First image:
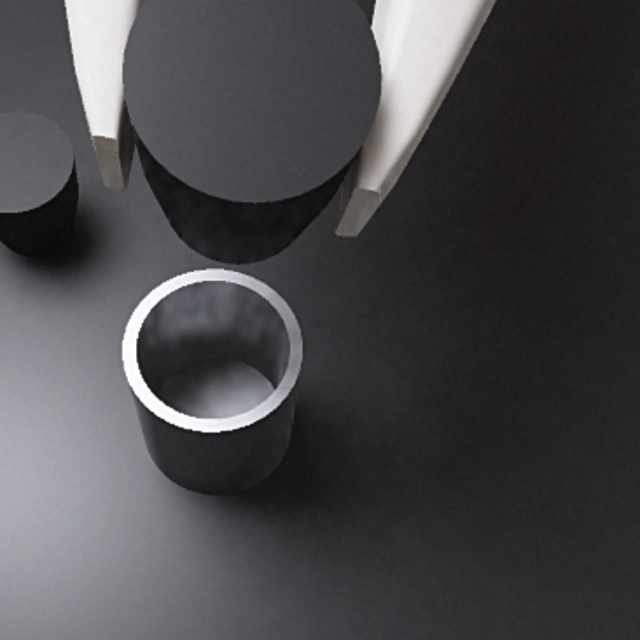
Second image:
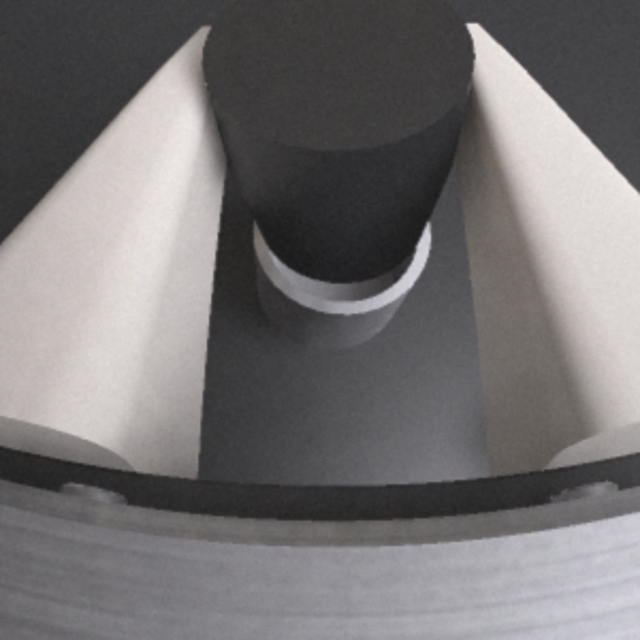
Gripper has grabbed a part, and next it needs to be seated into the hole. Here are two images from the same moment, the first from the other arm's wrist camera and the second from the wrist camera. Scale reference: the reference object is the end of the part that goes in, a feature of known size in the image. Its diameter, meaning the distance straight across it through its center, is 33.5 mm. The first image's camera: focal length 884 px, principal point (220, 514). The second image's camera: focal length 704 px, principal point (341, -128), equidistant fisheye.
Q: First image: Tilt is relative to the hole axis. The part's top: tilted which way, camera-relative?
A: Toward the camera.

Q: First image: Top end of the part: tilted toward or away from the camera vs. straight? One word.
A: toward

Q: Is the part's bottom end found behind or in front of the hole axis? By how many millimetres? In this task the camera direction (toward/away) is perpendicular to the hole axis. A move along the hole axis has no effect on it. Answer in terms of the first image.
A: behind, 10.6 mm

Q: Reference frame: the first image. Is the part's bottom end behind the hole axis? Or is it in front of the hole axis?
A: behind

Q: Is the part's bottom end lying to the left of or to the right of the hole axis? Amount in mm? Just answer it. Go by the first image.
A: right, 5.8 mm

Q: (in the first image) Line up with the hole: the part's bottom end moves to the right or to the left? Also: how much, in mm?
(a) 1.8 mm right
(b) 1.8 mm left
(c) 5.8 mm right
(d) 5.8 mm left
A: d

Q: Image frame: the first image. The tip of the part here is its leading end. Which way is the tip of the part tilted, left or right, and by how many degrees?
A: Left, 3 degrees
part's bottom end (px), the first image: (237, 189)
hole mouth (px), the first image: (212, 348)
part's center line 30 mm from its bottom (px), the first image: (248, 104)
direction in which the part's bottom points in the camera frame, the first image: [-0.03, 0.04, 1.00]
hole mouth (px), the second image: (342, 230)
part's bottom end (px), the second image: (342, 213)
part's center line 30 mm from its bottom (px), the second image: (339, 89)
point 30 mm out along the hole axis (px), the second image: (356, 177)
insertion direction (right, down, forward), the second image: [-0.08, 0.76, 0.65]
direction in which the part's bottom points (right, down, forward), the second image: [0.01, 0.89, 0.46]
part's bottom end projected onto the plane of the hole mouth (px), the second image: (326, 278)
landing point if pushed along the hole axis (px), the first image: (237, 304)
